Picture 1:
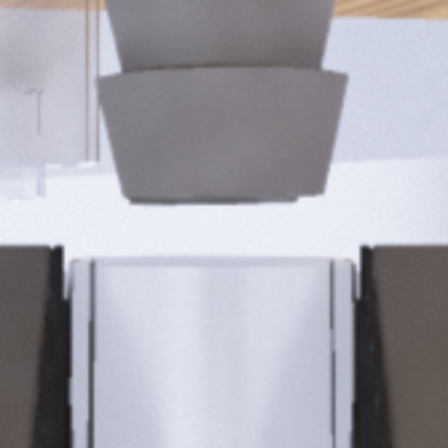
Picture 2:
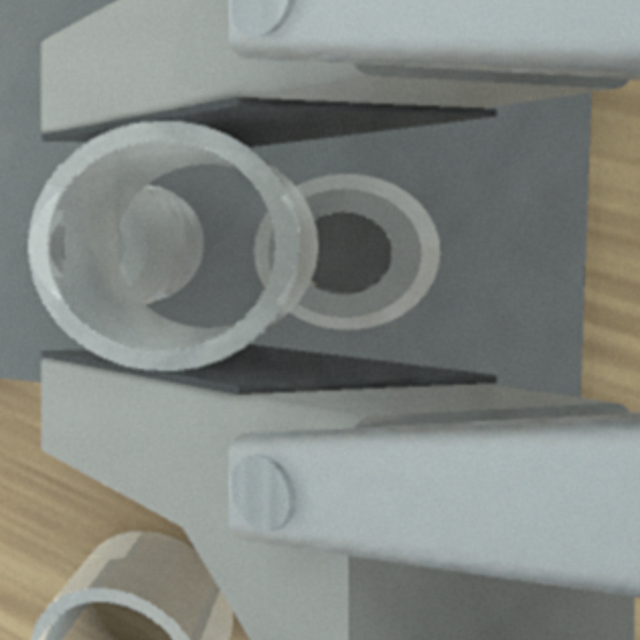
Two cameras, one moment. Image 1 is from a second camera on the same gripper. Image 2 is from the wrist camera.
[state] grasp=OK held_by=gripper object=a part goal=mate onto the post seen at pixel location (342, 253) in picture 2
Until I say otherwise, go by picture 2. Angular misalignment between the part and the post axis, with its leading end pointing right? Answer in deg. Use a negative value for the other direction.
1
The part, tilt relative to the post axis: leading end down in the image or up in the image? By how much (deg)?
down, 1 degree
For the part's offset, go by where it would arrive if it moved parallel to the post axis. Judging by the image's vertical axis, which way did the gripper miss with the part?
Up
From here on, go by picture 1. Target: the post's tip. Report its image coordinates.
[223, 197]
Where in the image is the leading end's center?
[211, 258]
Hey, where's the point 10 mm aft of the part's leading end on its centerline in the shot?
[211, 417]
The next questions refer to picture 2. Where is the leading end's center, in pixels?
[203, 245]
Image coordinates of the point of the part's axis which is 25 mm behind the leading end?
[155, 245]
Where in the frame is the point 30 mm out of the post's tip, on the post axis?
[335, 262]
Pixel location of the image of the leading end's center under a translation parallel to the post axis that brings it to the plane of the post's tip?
[208, 245]
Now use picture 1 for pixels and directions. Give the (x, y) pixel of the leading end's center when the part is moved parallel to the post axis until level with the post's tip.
[211, 200]
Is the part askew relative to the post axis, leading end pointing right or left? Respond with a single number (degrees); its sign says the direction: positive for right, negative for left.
1
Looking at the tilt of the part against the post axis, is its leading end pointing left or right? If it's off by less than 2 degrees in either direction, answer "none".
none
